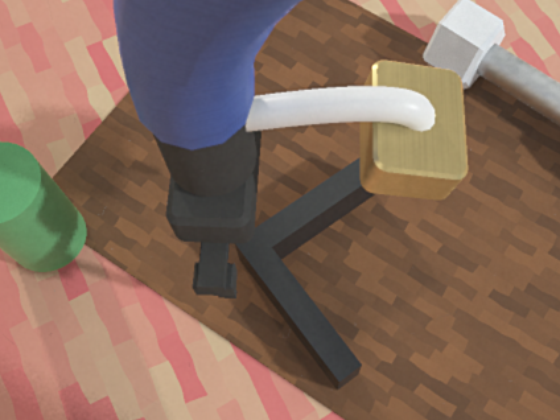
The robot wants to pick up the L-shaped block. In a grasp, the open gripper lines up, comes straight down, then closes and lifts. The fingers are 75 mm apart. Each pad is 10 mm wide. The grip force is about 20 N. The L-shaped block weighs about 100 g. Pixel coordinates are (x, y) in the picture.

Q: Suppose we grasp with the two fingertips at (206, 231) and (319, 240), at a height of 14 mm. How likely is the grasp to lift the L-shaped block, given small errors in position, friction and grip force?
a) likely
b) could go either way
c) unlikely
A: a
